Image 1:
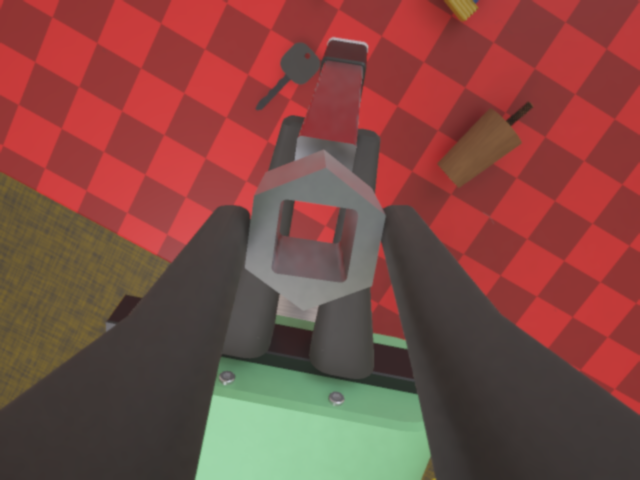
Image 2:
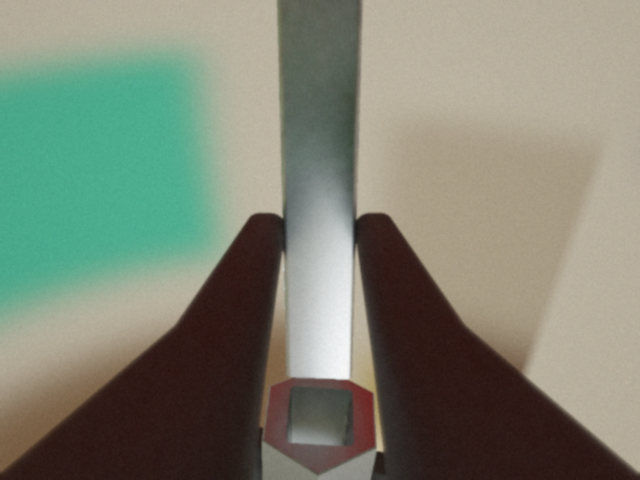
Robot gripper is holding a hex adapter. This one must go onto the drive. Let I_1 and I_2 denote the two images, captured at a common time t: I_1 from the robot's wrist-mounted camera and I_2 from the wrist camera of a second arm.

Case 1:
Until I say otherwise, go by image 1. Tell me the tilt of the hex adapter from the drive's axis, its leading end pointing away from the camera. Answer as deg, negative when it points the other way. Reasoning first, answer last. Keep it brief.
If it were straight, the hex adapter would be seen about 28° from end-on
It's seen about 14° from end-on
Its tail end leans 28 - 14 = 14° nearer to the camera, so its leading end points further from the camera
Answer: 14
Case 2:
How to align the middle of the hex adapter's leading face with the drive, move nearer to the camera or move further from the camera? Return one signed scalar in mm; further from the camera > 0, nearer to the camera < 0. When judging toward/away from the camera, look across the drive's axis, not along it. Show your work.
Image 1: leading end at [314, 209], drive at [323, 167]
Image 2: leading end at [320, 414], drive at [320, 358]
Let g be the gap along the axis, d the offset away from image 1's camera, and s the offset to the right in image 1
s ≈ 0.0 mm
In image 1 it looks 9.0 mm out along the axis: 0.4 g + 0.92 d = 9.0
In image 2 it looks 11.0 mm out along the axis: 0.82 g + 0.57 d + 0.01 s = 11.0
Solving: g = 9.5 mm, d = 5.7 mm
Answer: -5.7
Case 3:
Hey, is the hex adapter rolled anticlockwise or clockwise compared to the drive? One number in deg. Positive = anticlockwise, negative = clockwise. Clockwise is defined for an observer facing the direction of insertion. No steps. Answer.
-1
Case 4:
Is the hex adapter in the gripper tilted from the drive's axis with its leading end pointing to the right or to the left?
Left
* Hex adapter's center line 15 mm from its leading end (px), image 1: [314, 229]
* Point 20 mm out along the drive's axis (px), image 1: [314, 210]
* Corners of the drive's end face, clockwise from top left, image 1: [297, 135], [356, 144], [347, 197], [291, 188]
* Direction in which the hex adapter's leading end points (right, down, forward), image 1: [-0.01, -0.29, 0.96]
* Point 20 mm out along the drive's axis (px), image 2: [320, 436]
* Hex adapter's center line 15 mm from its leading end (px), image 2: [316, 456]
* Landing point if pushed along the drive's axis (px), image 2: [320, 375]
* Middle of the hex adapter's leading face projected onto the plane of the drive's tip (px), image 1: [318, 190]
